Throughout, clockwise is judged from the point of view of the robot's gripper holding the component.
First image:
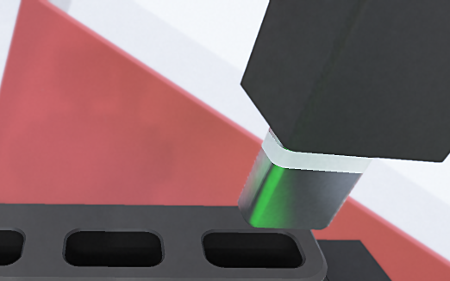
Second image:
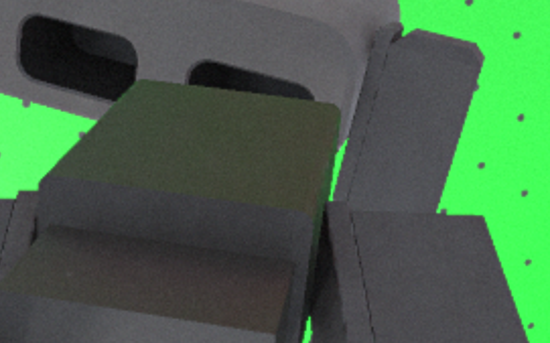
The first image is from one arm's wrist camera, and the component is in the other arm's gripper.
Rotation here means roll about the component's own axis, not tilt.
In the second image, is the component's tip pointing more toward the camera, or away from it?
Away
